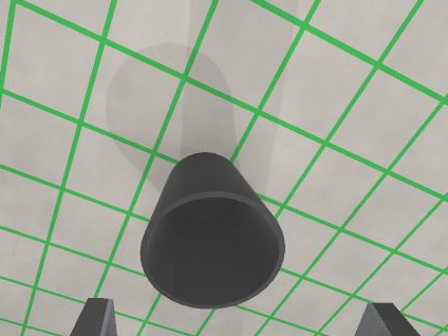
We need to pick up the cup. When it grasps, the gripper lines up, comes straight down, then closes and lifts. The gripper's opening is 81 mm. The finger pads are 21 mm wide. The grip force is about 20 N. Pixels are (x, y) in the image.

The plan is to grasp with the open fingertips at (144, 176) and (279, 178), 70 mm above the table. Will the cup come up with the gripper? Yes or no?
No
